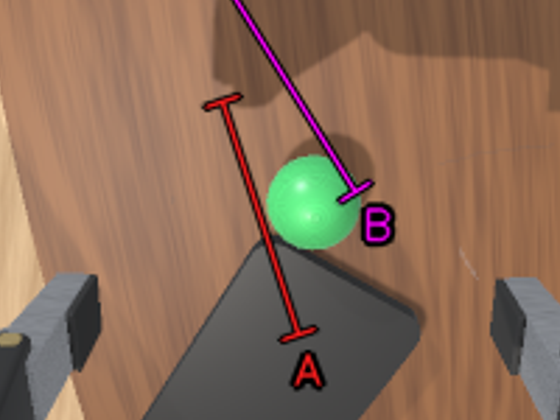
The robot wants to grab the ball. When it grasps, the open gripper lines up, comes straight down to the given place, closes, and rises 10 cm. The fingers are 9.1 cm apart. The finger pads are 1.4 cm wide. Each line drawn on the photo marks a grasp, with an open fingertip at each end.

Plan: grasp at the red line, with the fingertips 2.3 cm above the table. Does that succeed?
No
